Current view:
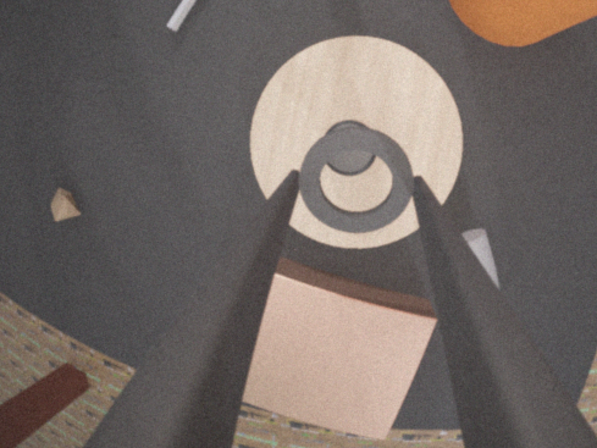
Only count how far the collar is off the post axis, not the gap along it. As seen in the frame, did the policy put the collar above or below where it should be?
Below

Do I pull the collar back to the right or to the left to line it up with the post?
left

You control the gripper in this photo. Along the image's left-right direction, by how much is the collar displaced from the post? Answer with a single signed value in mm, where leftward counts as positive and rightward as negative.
-4.0 mm
